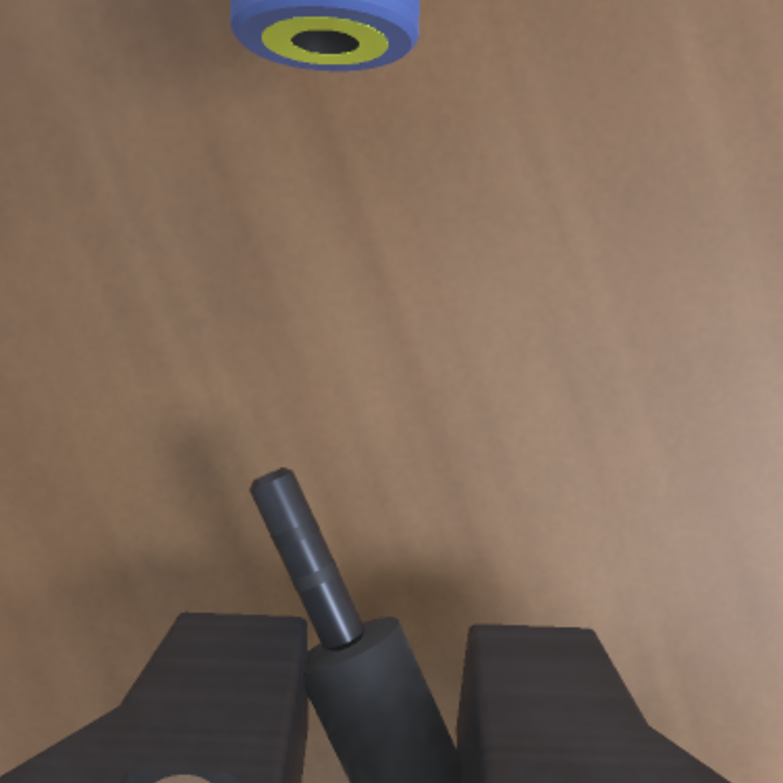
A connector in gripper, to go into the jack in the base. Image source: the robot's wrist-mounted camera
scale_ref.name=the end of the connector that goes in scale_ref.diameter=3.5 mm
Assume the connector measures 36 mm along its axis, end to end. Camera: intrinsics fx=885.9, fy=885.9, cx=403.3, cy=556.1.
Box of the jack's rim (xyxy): [291, 28, 359, 54]
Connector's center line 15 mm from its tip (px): (352, 655)
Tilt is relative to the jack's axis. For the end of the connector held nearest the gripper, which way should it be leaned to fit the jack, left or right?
left
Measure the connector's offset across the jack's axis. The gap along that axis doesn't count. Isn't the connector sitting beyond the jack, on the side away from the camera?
Yes
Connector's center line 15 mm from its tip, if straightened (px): (269, 671)
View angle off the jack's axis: 71°
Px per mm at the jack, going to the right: 16.4
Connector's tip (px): (268, 473)
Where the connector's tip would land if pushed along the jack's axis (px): (265, 66)
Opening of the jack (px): (325, 41)
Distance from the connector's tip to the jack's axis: 6.5 mm
